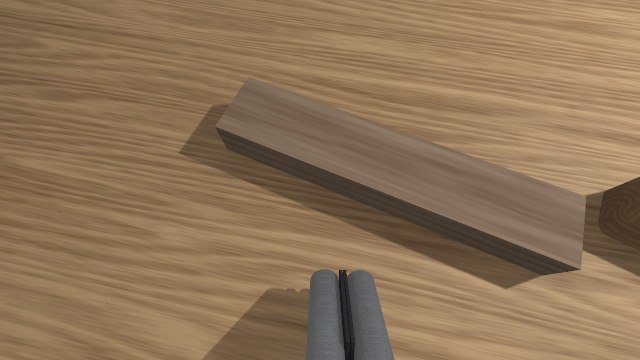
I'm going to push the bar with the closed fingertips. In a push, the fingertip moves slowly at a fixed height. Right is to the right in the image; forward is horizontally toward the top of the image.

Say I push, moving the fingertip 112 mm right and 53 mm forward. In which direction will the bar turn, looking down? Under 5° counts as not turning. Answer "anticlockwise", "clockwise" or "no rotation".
anticlockwise
